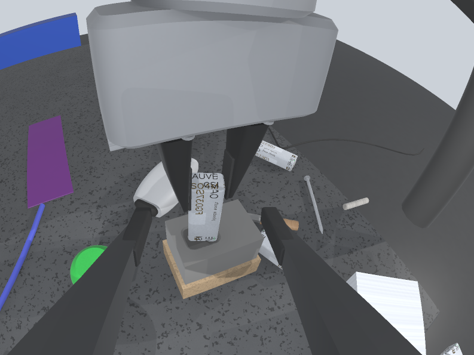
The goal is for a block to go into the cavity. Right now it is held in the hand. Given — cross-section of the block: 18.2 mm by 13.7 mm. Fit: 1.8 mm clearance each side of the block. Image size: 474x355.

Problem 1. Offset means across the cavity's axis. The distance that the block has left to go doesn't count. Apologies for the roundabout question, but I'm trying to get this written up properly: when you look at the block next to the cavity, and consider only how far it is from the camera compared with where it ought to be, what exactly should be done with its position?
Move it farther from the camera

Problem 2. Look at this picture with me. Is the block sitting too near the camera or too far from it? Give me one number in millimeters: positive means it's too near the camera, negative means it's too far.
+1.8 mm

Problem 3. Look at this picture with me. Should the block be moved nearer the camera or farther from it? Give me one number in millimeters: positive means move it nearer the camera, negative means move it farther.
-1.8 mm

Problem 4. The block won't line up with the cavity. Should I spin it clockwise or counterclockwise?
Spin it 22° counterclockwise.

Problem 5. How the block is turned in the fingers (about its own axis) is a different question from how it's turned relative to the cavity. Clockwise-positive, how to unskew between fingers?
-22°
